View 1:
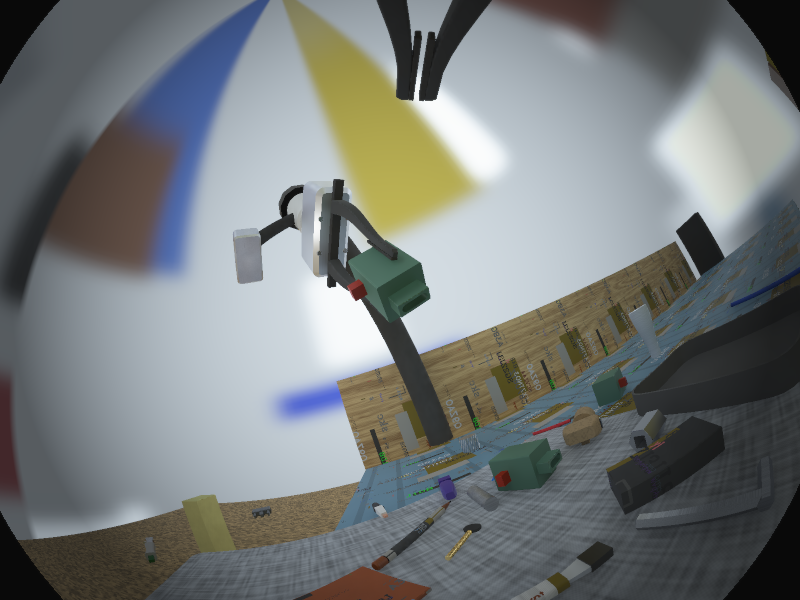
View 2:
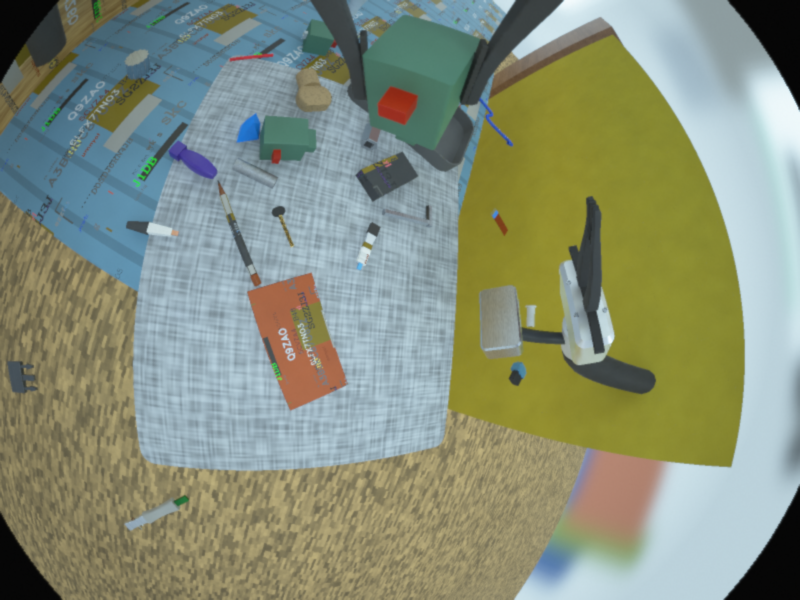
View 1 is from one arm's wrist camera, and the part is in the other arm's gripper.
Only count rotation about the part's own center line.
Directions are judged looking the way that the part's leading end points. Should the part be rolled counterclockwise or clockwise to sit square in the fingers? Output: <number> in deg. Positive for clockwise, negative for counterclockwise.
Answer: -25.5
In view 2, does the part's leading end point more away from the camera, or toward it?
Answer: Away
